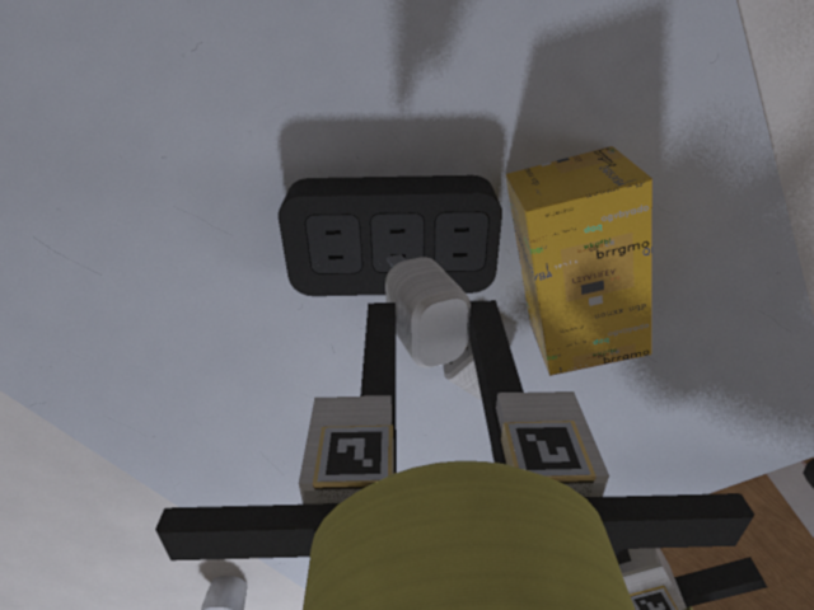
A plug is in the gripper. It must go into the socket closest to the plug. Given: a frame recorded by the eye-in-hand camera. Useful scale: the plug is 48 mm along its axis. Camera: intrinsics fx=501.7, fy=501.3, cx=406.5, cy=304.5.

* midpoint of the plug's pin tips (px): (393, 270)
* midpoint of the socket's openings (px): (397, 243)
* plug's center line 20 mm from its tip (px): (412, 294)
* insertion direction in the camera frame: [-0.02, -0.56, 0.83]
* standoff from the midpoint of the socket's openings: 26.5 mm
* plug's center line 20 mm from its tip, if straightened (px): (393, 296)
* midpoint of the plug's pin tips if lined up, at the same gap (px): (398, 272)
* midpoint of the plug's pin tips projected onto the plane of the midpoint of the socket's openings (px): (393, 241)

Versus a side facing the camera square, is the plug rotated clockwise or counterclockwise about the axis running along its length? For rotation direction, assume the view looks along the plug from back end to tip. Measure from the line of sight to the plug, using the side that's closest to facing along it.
clockwise

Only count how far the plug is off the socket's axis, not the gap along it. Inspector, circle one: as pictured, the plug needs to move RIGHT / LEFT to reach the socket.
Right

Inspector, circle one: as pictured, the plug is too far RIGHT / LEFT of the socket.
Left

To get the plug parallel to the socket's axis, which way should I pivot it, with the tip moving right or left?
right

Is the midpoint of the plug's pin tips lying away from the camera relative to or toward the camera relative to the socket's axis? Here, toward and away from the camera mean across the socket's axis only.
toward

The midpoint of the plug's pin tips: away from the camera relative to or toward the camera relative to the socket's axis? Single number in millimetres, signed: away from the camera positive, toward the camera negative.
-1.2
